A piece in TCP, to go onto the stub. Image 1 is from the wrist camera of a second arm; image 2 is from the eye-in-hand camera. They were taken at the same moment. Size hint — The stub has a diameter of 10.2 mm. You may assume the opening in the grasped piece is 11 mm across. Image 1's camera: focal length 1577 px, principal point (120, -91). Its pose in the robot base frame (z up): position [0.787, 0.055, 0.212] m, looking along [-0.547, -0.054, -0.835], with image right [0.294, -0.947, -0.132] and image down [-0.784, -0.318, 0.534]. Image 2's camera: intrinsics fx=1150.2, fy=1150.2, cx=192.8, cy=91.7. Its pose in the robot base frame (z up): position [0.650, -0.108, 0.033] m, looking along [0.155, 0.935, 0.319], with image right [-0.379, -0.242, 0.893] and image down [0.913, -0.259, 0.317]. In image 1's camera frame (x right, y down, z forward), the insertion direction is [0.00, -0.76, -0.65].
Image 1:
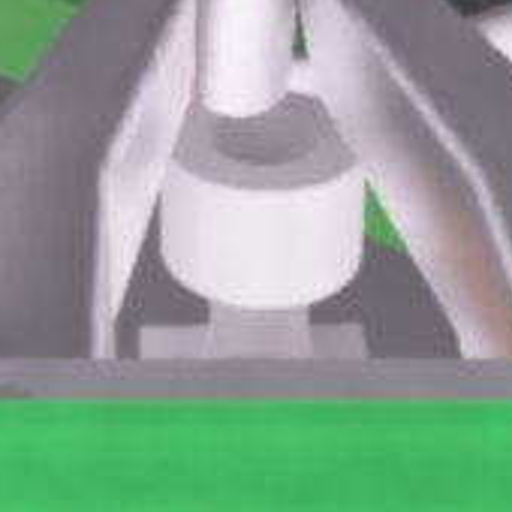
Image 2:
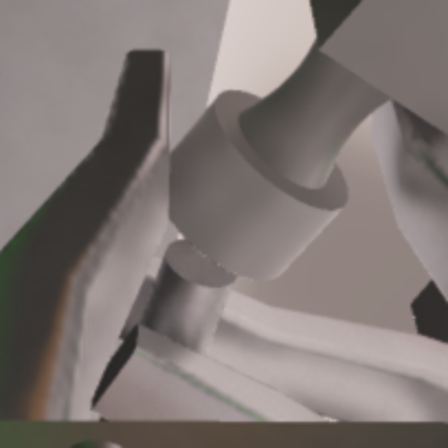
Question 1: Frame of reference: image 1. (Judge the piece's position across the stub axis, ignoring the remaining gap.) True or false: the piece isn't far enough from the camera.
False
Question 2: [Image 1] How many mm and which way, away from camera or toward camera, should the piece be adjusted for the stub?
1 mm toward the camera.
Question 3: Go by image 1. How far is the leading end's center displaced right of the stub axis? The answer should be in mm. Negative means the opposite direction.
3
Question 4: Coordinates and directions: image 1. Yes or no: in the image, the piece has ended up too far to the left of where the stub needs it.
No
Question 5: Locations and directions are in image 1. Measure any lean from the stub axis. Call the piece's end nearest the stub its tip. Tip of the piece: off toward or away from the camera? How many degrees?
Away, 18°
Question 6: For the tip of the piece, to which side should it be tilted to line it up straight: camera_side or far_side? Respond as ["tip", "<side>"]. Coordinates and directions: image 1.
["tip", "camera_side"]
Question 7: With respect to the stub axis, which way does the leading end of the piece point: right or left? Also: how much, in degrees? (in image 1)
left, 3°
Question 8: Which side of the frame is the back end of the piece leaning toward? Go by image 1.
Right
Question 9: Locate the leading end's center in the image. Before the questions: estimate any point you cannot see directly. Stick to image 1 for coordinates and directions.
(262, 136)
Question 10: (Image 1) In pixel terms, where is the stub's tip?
(236, 75)
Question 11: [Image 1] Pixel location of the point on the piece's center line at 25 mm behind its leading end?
(258, 338)
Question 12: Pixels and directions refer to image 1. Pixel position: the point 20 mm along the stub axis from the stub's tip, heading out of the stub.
(226, 206)
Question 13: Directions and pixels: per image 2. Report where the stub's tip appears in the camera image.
(201, 262)
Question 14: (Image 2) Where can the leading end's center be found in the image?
(220, 219)
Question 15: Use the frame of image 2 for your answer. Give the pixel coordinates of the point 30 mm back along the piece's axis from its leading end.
(369, 49)
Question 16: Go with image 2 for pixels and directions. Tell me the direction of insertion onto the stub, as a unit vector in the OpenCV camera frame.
[-0.30, 0.84, 0.45]
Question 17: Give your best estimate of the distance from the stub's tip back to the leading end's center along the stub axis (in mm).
9 mm
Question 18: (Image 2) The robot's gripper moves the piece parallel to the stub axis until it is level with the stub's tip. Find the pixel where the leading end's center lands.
(198, 276)
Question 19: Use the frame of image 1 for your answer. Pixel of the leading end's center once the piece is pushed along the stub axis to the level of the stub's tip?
(268, 71)
